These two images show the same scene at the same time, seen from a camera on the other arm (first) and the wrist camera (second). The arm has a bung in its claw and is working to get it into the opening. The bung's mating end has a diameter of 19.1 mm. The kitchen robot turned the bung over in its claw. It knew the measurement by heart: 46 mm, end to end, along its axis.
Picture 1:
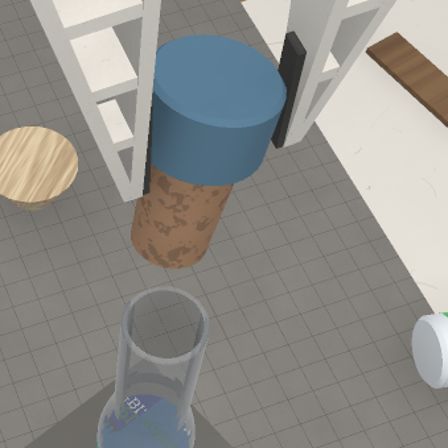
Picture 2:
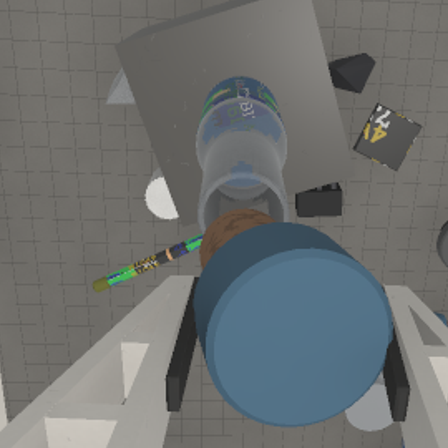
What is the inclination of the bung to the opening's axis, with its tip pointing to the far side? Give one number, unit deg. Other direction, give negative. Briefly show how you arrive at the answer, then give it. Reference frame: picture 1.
If it were straight, the bung would be seen about 34° from end-on
It's seen about 44° from end-on
Its tail end leans 44 - 34 = 10° to the far side, so its tip points to the near side
=> -10

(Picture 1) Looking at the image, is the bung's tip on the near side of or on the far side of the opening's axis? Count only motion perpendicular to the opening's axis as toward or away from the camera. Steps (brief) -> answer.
Picture 1: tip at (168, 239), opening at (165, 323)
Picture 2: tip at (243, 251), opening at (243, 217)
Let g be the gap along the axis, d the offset away from picture 1's camera, and s the offset to the right in picture 1
s ≈ -2.5 mm
In picture 1 it looks 18.9 mm out along the axis: 0.48 g + 0.87 d + 0.01 s = 18.9
In picture 2 it looks 6.9 mm out along the axis: 0.33 g - 0.78 d + 0.53 s = 6.9
Solving: g = 33.1 mm, d = 3.5 mm
=> far side

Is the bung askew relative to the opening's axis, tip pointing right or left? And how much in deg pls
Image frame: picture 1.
left, 5 degrees
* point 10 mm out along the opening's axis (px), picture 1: (169, 304)
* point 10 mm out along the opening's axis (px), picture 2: (244, 231)
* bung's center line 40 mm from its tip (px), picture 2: (293, 328)
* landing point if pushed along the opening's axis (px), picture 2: (242, 200)
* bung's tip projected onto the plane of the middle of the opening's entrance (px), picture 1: (157, 310)

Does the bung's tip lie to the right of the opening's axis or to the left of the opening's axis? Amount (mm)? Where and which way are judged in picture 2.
left, 0.3 mm
